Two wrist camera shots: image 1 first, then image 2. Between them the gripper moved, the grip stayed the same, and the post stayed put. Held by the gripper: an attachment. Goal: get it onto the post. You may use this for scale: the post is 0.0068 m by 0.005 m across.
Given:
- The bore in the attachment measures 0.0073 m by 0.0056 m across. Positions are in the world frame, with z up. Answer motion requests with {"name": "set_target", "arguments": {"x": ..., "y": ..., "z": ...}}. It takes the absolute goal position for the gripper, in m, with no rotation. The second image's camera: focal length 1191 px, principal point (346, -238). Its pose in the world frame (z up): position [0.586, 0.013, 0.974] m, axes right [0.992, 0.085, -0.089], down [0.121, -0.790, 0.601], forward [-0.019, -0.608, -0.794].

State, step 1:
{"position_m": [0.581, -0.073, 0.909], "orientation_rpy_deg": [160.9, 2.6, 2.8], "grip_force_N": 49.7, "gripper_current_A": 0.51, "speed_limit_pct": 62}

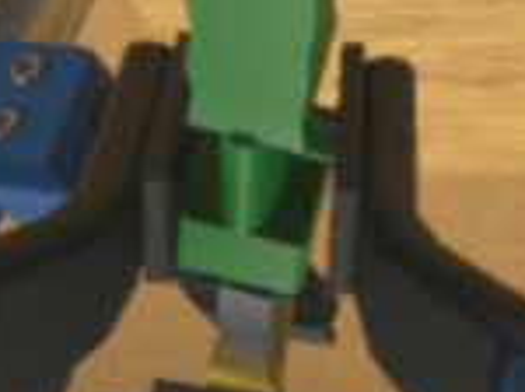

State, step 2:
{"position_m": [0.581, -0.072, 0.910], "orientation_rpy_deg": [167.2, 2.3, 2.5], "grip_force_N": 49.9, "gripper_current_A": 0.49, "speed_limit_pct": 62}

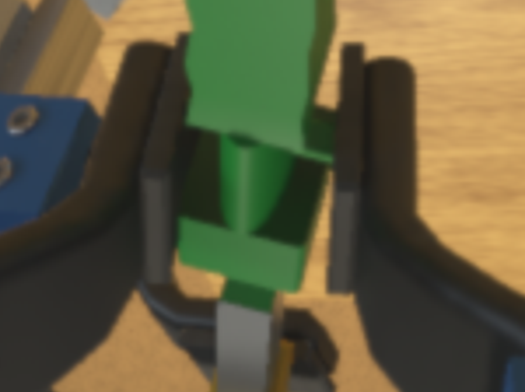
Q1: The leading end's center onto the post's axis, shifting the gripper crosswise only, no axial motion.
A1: {"name": "set_target", "arguments": {"x": 0.581, "y": -0.072, "z": 0.910}}
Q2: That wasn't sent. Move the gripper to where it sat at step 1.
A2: {"name": "set_target", "arguments": {"x": 0.581, "y": -0.073, "z": 0.909}}
